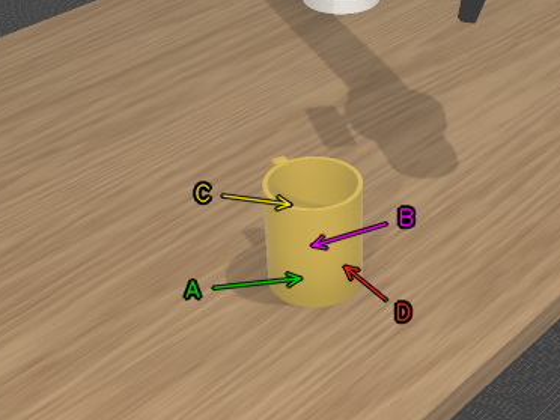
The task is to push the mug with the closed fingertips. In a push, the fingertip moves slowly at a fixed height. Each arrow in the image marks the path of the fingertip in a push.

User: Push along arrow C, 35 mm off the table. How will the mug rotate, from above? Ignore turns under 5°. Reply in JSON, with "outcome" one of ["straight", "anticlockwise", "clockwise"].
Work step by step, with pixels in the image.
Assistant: The push goes from [222, 195] to [289, 204].
In the image, it goes mostly right.
The center of mass is at [310, 233].
The push's line passes above the center of mass.
Pushing right, above the center of mass, turns it clockwise.
Answer: {"outcome": "clockwise"}
